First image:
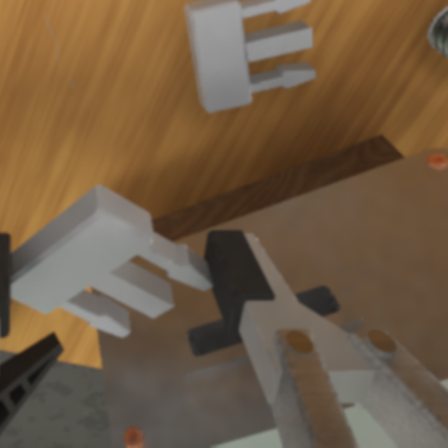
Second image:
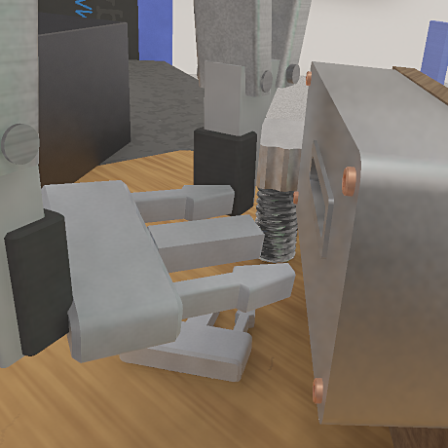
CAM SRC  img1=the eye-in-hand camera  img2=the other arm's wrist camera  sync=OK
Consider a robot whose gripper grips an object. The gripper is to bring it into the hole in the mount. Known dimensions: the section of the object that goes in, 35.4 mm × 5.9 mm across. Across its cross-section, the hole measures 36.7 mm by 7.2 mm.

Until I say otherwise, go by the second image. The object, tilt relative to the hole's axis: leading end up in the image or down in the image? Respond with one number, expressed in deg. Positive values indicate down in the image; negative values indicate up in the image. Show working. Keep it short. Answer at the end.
Leading end at (256, 235)
30 mm back along its center line: (98, 257)
If it were straight, that would be at (102, 225)
The difference has a component of 26.8 px down in the image
At about 5.46 px/mm, that's 26.8 / 5.46 = 4.9 mm
Its tail end leans asin(4.9 / 30) = 9° that way, so its leading end points up in the image
Answer: -9
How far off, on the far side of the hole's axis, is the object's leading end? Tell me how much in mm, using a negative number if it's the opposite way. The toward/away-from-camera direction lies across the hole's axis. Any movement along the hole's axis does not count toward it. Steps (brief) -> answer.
The second image: leading end at (256, 235), hole at (316, 191)
The first image: leading end at (163, 301), hole at (260, 321)
Let g be the gap along the axis, d the offset away from the second image's camera, and s the offset downward in the second image
s ≈ 10.6 mm
In the second image it looks 11.3 mm out along the axis: 0.99 g + 0.11 d - 0.01 s = 11.3
In the first image it looks -19.3 mm across the axis (right is positive): 0.93 d - 0.37 s = -19.3
Solving: g = 13.4 mm, d = -16.5 mm
Answer: -16.5
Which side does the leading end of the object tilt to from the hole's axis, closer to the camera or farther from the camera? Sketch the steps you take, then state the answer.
If it were straight, the object would be seen about 90° from end-on
It's seen about 65° from end-on
Its tail end leans 90 - 65 = 25° closer to the camera, so its leading end points farther from the camera
Answer: Farther
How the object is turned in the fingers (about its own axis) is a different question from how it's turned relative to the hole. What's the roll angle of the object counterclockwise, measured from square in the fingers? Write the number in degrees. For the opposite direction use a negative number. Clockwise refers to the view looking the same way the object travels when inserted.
-8
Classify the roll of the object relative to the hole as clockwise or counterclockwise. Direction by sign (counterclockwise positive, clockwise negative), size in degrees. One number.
-9
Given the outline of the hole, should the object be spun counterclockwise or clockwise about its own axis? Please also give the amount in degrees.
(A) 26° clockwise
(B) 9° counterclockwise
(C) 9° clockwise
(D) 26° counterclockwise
B
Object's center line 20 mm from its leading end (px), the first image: (101, 268)
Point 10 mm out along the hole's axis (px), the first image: (248, 295)
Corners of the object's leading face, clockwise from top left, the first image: (119, 315), (208, 261), (214, 285), (121, 338)
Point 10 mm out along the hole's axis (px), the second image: (273, 188)
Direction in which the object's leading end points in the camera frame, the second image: [0.86, -0.10, 0.51]
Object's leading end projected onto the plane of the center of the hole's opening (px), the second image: (322, 240)
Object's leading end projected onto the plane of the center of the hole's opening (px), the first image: (181, 333)
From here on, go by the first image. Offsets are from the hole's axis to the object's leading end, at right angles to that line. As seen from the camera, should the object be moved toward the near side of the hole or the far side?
near
